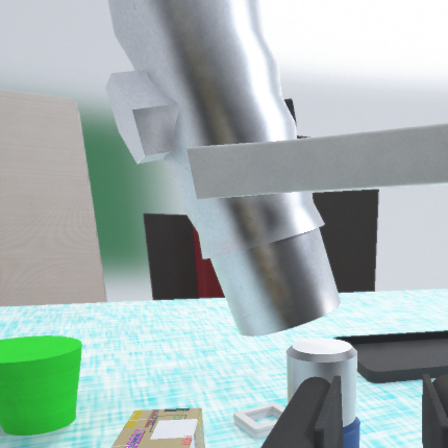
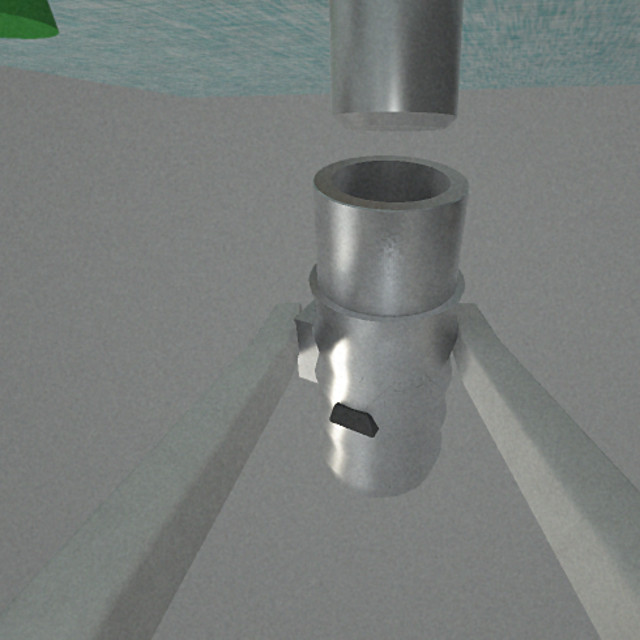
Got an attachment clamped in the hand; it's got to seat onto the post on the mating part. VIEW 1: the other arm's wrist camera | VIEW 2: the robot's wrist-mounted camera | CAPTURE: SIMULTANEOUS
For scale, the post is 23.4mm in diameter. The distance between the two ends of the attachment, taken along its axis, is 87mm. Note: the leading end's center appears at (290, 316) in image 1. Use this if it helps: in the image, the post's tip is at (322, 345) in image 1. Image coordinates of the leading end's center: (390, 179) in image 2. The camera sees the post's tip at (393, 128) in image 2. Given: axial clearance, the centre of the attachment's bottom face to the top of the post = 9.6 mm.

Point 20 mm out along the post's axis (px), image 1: (322, 284)
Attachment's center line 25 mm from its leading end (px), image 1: (263, 237)
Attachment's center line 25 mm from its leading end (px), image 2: (386, 280)
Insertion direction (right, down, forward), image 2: [0.01, -0.95, -0.30]
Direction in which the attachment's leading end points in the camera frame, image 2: [0.02, -0.82, -0.57]
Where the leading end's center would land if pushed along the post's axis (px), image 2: (391, 131)
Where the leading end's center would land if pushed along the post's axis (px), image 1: (291, 346)

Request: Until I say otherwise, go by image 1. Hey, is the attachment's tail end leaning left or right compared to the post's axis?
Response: Left

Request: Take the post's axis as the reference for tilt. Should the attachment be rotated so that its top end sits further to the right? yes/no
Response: yes

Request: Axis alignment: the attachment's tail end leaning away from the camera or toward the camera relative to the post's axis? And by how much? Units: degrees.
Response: 0 deg

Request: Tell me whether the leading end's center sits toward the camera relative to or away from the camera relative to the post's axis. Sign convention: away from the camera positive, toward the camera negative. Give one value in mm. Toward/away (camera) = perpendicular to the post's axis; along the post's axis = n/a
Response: -0.5

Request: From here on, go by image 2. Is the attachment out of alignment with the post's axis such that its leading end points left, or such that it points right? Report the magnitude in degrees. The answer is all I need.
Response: 1 deg right

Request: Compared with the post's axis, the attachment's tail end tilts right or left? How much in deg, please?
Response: 1 deg left

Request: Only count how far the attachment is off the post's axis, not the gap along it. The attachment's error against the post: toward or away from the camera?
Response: Away

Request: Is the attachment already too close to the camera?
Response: No
